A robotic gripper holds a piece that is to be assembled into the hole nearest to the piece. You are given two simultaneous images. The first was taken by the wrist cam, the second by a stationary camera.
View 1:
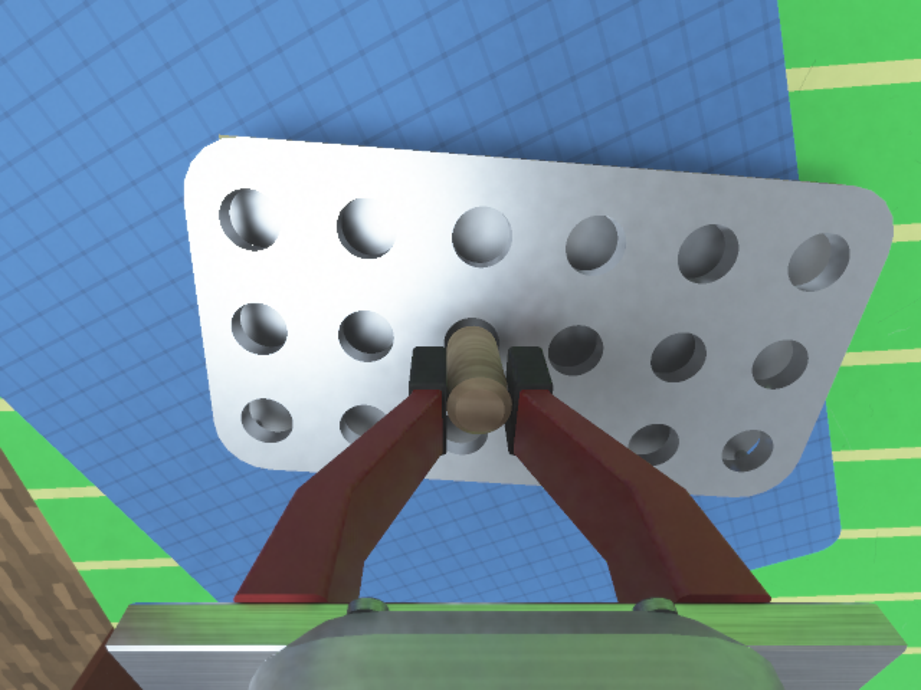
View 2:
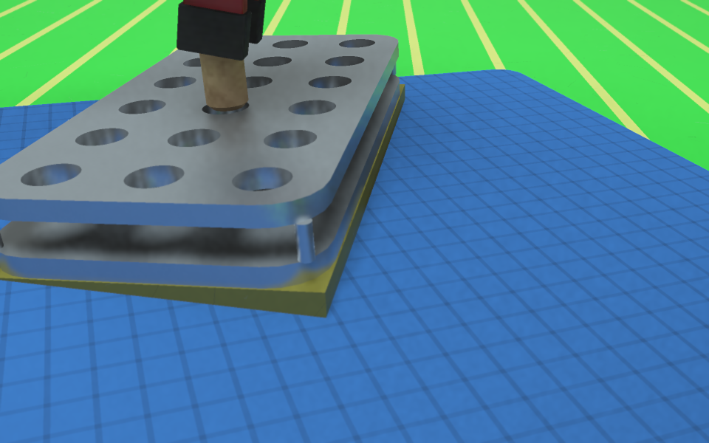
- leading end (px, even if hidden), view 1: [471, 346]
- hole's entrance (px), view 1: [471, 344]
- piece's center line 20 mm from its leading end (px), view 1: [475, 374]
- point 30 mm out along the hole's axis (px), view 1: [477, 388]
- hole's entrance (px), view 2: [225, 107]
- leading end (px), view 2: [228, 106]
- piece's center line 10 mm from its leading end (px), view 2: [224, 80]
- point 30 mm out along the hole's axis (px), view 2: [215, 26]
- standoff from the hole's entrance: 0.2 mm
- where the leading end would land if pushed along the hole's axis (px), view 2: [228, 106]
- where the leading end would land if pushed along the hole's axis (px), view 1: [471, 346]

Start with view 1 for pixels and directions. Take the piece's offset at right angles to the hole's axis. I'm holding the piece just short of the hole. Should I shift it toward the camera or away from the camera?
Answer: I should shift it toward the camera.

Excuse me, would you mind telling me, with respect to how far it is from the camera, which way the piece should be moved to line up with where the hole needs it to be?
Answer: Nearer the camera

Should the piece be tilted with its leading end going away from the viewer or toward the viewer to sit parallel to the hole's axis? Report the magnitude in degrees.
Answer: 0°

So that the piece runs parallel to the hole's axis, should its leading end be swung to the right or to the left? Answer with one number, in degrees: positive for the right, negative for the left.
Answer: 0
